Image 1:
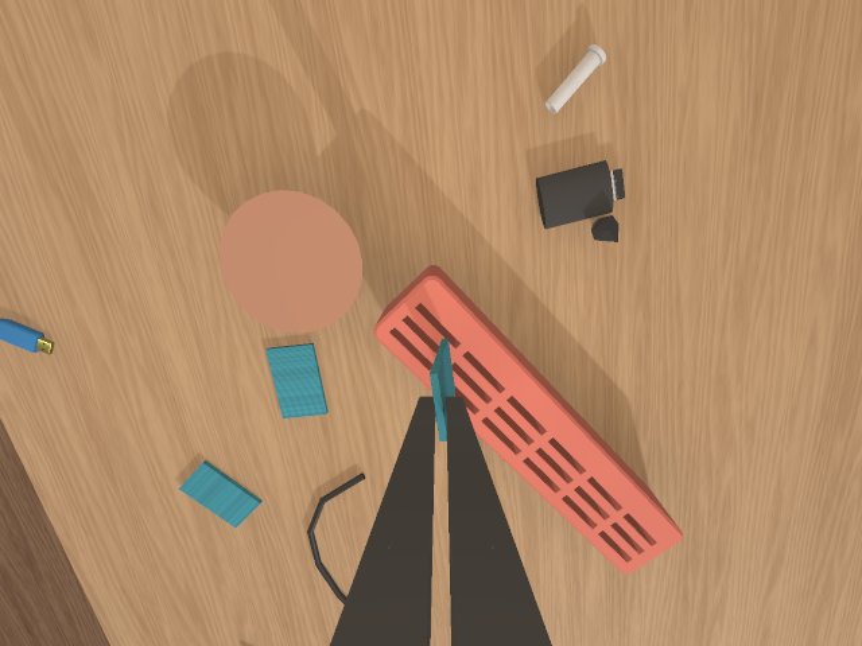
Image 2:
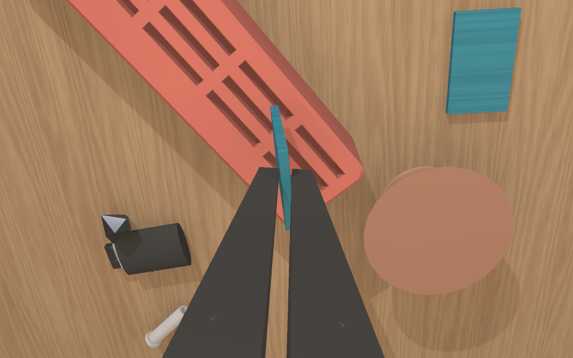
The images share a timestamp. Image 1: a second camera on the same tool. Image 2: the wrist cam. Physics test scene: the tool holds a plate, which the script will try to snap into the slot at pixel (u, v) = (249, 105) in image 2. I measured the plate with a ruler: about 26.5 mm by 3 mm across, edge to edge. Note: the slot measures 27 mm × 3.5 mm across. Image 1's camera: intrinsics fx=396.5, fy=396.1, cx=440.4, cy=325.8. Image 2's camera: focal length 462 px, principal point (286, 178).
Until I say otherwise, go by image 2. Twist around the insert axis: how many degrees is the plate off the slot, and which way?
36°, clockwise
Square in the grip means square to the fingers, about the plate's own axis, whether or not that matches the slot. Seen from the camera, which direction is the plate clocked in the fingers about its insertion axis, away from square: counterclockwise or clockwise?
counterclockwise
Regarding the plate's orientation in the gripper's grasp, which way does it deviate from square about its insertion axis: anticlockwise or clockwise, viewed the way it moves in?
Anticlockwise
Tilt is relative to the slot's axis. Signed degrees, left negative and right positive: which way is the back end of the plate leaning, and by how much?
+6°
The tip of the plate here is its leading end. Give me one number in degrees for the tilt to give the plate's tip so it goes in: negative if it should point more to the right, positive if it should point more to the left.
-6°
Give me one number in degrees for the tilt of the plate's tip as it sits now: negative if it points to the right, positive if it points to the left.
+6°
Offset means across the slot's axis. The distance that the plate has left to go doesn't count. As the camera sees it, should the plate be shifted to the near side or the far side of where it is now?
the near side
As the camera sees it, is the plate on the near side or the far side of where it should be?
the far side
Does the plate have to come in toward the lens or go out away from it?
in
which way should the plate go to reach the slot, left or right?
left
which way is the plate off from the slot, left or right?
right
